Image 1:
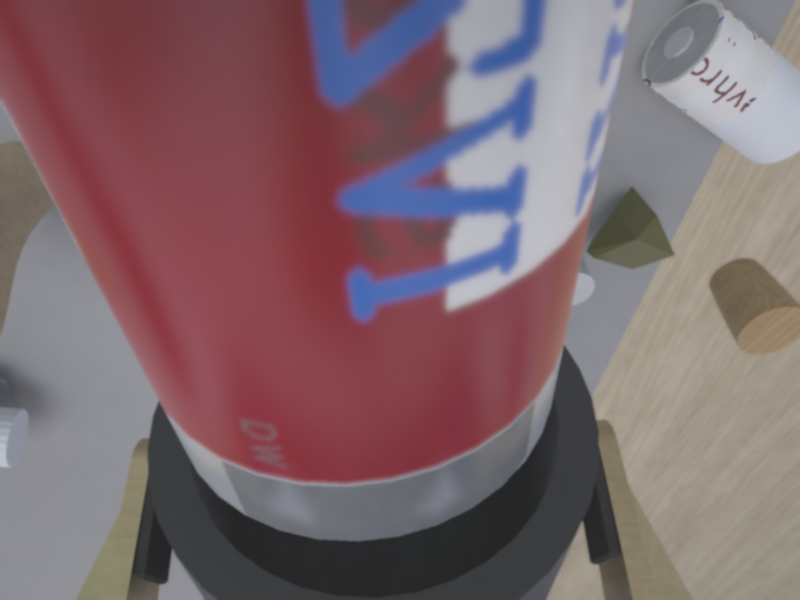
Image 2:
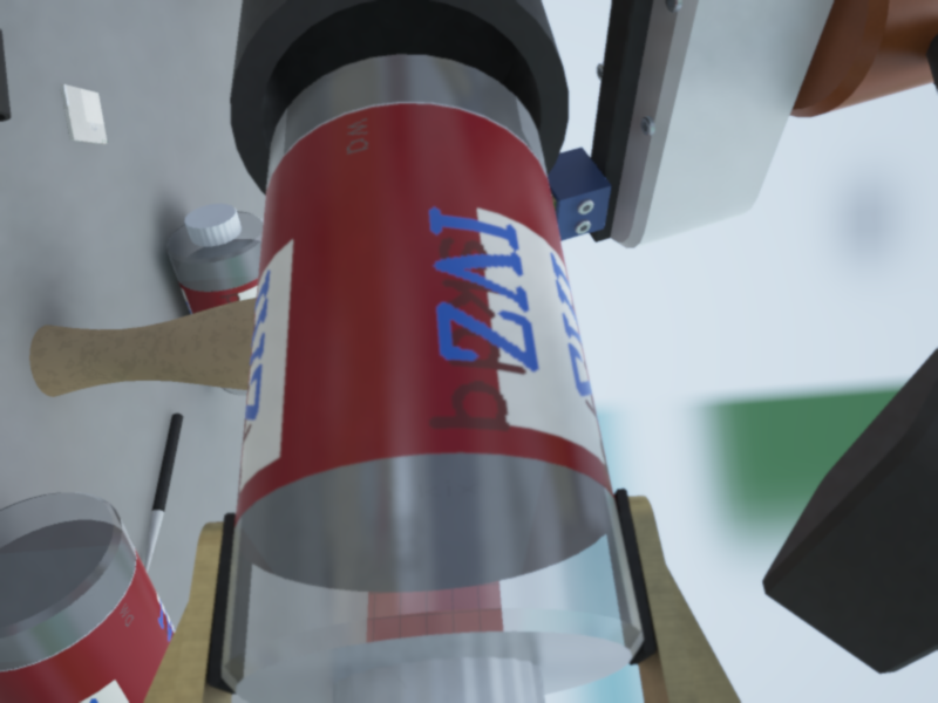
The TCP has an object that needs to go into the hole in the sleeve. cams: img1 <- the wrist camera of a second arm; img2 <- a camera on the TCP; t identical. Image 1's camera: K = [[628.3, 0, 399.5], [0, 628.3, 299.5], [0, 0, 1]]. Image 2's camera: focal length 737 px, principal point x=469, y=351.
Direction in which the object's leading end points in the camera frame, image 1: [0.05, 0.71, 0.70]
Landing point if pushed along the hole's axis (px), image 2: x=404, y=136
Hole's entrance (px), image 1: x=374, y=407
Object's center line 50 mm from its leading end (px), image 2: x=418, y=357
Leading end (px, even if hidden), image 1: x=365, y=368
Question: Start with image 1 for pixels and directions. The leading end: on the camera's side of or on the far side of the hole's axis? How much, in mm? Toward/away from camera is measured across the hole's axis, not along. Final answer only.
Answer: Far side, 0.1 mm
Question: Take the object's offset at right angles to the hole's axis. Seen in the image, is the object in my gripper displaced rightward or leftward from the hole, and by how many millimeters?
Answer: Leftward, 1.0 mm
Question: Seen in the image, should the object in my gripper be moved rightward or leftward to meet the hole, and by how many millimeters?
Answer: Rightward, 1.0 mm
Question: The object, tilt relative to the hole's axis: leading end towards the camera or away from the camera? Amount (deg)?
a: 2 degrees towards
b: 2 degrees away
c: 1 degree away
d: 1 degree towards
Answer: a
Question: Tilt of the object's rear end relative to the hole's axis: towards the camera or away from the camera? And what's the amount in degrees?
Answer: Away, 2 degrees
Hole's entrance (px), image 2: x=404, y=132
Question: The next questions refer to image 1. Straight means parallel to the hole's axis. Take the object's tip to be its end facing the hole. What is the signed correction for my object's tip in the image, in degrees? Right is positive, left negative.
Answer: -2°
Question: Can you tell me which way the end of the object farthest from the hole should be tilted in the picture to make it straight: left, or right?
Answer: Right
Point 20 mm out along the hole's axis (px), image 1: x=369, y=331
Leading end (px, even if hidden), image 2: x=408, y=167
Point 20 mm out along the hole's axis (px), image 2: x=410, y=192
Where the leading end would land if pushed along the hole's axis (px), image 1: x=368, y=407
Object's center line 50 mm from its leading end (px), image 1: x=324, y=65
